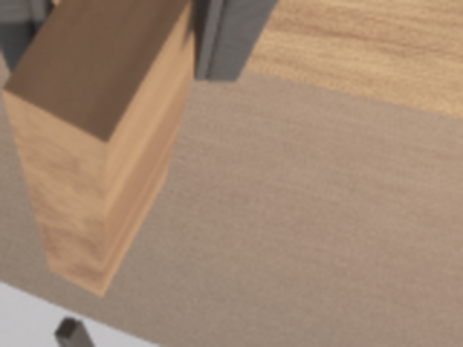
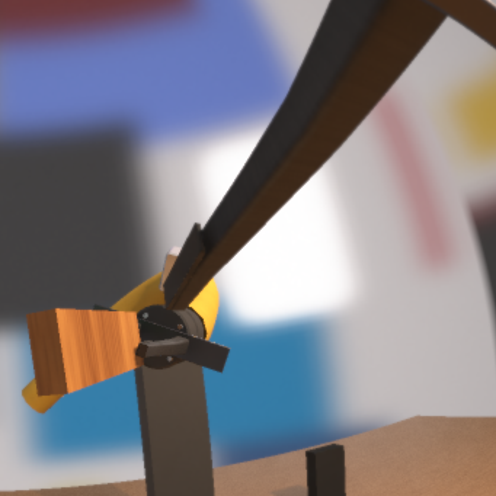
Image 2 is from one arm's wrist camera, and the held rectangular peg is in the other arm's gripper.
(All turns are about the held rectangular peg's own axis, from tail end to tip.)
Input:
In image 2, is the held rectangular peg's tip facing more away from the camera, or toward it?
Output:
toward
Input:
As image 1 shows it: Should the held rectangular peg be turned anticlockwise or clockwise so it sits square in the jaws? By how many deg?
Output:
anticlockwise, 27.0 deg
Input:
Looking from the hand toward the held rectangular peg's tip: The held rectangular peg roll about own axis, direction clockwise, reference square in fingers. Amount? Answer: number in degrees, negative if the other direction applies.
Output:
+27.0
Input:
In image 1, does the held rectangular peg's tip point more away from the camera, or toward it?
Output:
away
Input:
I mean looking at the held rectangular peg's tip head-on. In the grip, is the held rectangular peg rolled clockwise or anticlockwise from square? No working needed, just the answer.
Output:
anticlockwise
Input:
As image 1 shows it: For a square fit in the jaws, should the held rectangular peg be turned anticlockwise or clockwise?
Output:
anticlockwise
